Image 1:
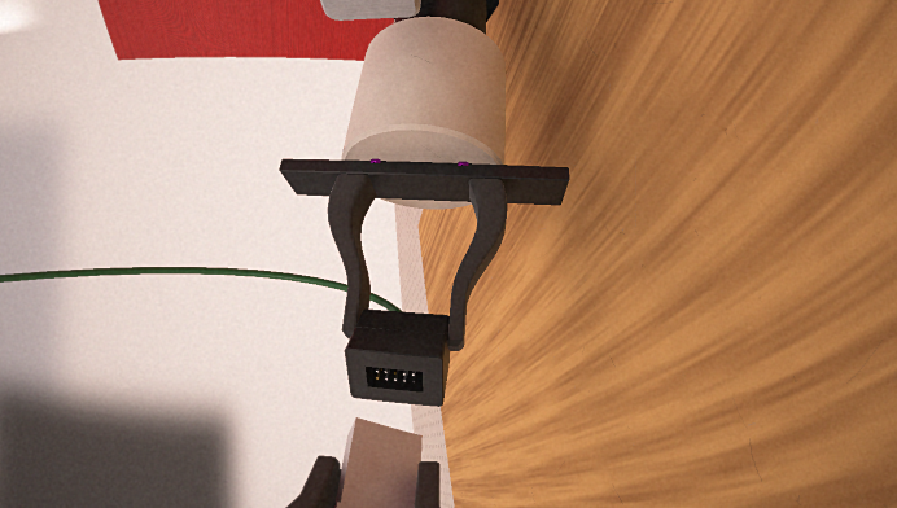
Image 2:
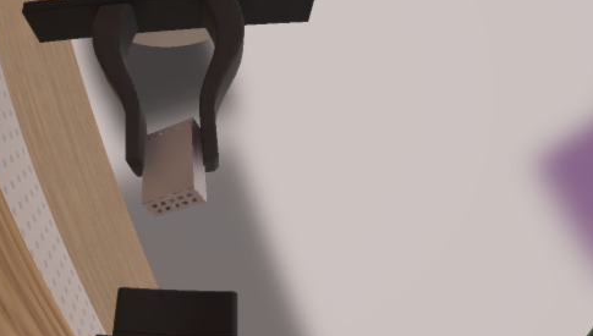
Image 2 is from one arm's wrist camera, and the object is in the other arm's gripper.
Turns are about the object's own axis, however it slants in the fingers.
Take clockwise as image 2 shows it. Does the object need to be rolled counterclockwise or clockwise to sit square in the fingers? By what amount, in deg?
Clockwise, 22°

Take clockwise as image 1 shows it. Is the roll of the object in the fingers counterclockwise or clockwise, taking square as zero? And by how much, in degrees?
Clockwise, 22°

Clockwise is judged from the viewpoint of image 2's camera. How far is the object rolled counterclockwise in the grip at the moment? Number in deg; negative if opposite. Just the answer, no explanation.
22

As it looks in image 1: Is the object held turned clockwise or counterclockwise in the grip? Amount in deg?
Clockwise, 22°
